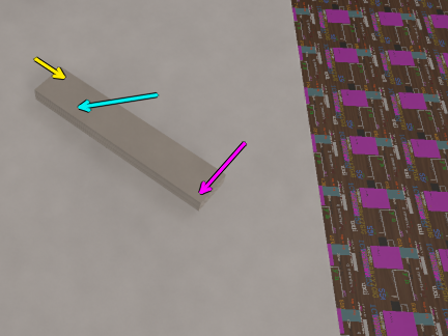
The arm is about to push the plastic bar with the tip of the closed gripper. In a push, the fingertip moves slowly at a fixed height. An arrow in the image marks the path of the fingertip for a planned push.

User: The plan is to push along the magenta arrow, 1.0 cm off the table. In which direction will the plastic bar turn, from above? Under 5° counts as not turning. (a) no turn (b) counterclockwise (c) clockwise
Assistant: c
